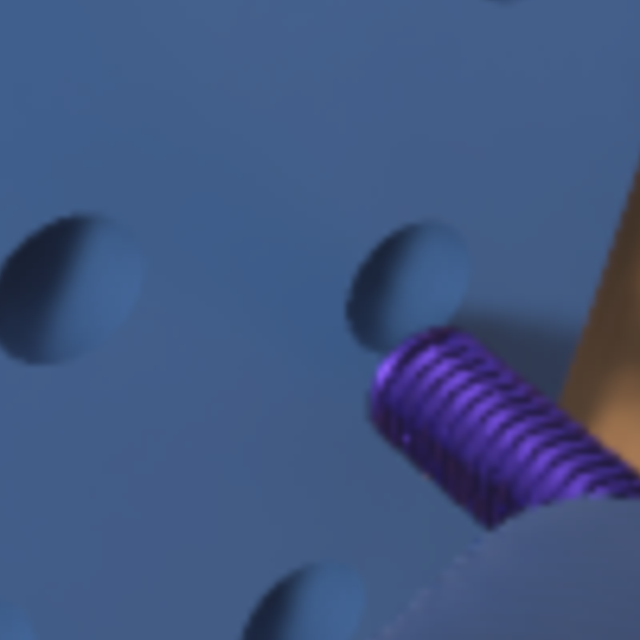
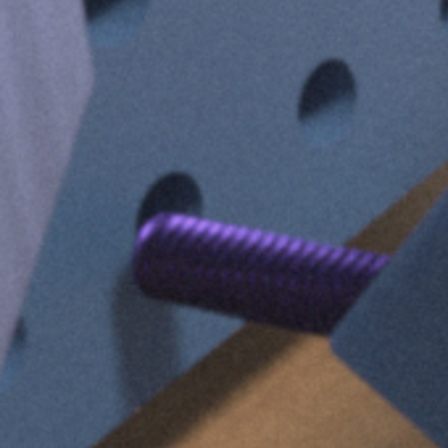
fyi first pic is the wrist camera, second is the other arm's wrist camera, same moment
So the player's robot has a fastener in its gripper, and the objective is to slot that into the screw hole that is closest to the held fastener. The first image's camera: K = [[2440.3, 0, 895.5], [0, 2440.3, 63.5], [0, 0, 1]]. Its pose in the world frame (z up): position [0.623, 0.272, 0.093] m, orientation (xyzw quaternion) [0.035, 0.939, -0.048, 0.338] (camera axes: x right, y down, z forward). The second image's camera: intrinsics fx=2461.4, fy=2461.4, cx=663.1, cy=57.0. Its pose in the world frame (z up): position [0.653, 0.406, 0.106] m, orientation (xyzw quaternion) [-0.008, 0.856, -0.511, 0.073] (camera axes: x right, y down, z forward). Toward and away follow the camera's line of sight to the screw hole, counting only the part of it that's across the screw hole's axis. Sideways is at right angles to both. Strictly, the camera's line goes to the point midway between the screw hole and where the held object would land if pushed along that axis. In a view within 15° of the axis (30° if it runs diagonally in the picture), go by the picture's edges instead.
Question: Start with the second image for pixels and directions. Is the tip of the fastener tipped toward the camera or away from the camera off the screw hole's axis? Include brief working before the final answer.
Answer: If it were straight, the fastener would be seen about 48° from end-on
It's seen about 46° from end-on
Its rear end leans 48 - 46 = 2° toward the camera, so its tip points away from the camera
Answer: away

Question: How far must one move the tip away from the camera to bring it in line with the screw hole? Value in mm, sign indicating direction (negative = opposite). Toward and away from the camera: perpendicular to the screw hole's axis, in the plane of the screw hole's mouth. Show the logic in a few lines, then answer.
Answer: The second image: tip at (160,255), screw hole at (169,218)
The first image: tip at (423,383), screw hole at (409,288)
Let g be the gap along the axis, d the offset away from the second image's camera, and s the offset downward in the second image
s ≈ 2.6 mm
In the second image it looks 0.1 mm out along the axis: 0.75 g + 0.67 d - 0.01 s = 0.1
In the first image it looks 2.9 mm across the axis (down is positive): -0.97 d + 0.24 s = 2.9
Solving: g = 2.3 mm, d = -2.3 mm
Answer: 2.3

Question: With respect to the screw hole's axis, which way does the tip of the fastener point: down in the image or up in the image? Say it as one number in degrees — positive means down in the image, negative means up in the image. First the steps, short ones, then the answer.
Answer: Tip at (160,255)
10 mm back along its center line: (273,280)
If it were straight, that would be at (274,288)
The difference has a component of 8.0 px up in the image
At about 15.8 px/mm, that's 8.0 / 15.8 = 0.5 mm
Its rear end leans asin(0.5 / 10) = 3° that way, so its tip points down in the image
Answer: 3
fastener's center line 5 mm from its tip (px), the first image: (485,436)
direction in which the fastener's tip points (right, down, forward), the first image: [-0.66, -0.36, 0.66]
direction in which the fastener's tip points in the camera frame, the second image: [-0.83, -0.11, 0.55]
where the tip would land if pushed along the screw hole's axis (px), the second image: (135,248)
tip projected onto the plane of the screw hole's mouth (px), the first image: (392,359)

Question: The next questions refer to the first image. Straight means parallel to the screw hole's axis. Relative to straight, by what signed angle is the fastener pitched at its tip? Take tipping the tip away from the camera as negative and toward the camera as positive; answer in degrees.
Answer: -3°

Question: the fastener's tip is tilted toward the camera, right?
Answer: no
